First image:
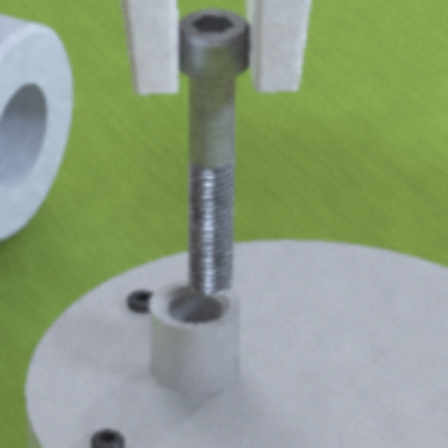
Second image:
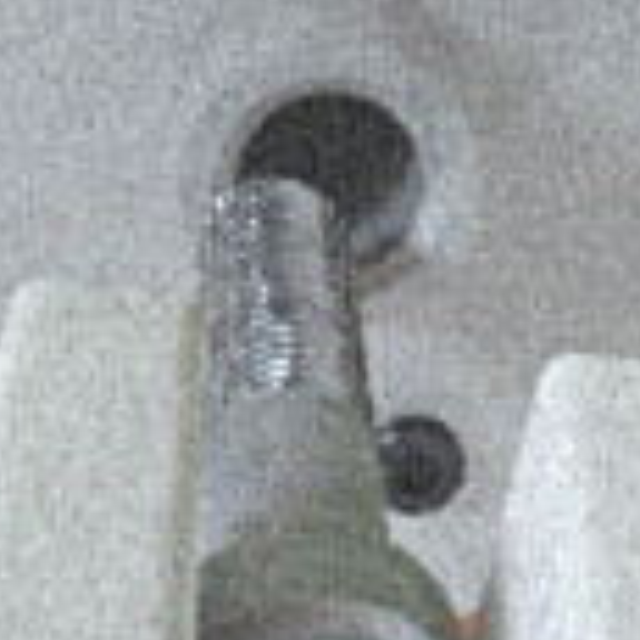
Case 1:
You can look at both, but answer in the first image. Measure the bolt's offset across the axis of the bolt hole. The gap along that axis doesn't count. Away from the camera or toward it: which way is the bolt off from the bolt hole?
away

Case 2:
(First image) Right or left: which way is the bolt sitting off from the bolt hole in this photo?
right

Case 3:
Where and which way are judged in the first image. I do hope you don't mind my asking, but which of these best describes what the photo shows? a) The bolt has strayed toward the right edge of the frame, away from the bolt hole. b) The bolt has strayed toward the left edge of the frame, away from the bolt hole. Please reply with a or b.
a
